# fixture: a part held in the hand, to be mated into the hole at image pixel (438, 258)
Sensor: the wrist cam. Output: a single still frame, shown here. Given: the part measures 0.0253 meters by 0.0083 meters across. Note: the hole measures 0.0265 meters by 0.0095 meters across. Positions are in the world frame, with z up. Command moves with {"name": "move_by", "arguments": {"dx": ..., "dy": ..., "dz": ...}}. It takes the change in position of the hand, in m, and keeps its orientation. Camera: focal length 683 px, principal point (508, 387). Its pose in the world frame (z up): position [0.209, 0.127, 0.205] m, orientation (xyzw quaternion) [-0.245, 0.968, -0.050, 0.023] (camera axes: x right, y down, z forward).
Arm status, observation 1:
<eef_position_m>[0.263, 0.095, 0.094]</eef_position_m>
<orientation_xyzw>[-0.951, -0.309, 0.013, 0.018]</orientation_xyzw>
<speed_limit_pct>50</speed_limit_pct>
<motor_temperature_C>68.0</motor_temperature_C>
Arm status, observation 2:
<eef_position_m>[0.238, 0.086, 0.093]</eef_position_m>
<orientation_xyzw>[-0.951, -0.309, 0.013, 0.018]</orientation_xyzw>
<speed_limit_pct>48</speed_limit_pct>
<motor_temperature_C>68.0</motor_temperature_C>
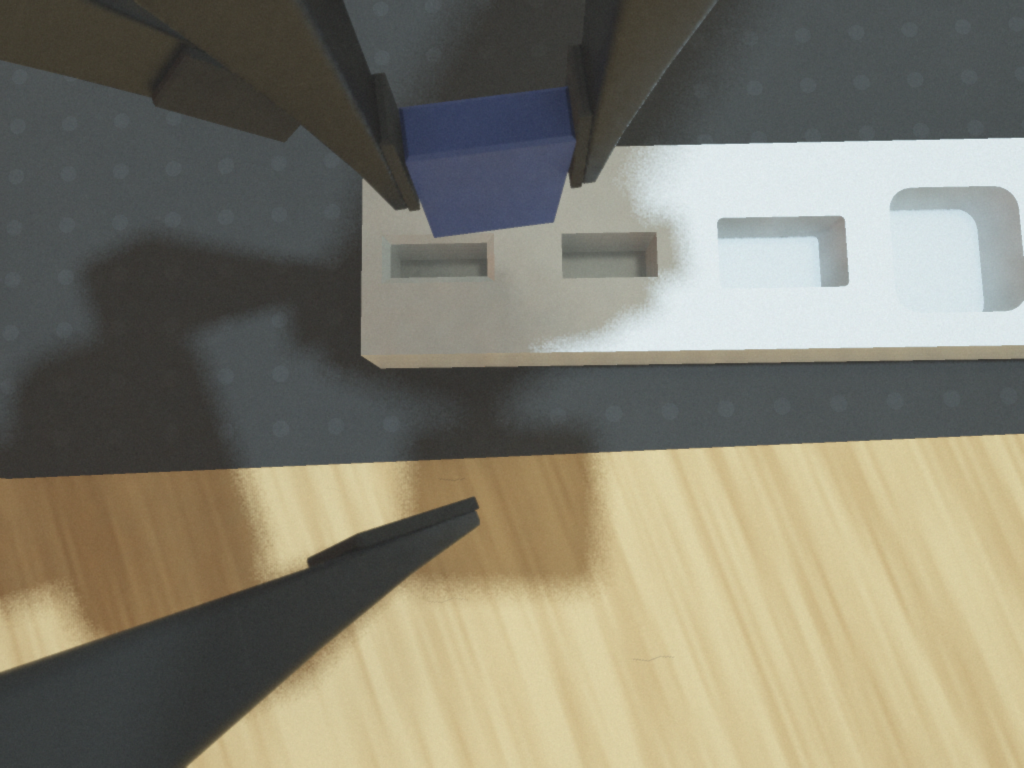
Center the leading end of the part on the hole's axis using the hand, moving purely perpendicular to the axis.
{"name": "move_by", "arguments": {"dx": 0.016, "dy": 0.006, "dz": 0.000}}
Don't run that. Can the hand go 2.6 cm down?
{"name": "move_by", "arguments": {"dx": 0.000, "dy": 0.000, "dz": -0.026}}
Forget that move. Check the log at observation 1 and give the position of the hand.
[0.263, 0.095, 0.094]
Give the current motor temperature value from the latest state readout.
68.0 C
